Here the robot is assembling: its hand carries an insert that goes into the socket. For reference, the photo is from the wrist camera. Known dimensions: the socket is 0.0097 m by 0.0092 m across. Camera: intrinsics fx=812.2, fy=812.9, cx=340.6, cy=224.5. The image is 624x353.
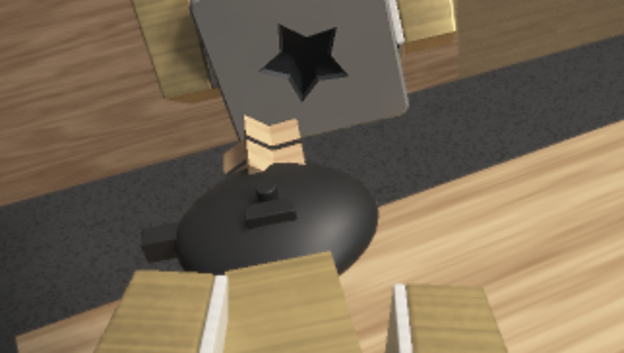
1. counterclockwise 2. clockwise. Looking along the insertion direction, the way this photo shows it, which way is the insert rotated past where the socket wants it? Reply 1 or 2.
2

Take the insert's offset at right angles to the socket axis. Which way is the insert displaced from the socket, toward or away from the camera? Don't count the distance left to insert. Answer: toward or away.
away

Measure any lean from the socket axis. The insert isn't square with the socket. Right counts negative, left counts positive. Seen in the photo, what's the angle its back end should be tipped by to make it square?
5°

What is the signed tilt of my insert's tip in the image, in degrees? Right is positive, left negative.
-5°

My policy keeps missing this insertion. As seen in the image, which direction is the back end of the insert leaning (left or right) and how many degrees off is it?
Right, 5 degrees

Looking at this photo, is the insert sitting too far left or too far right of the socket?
It's sitting too far left.
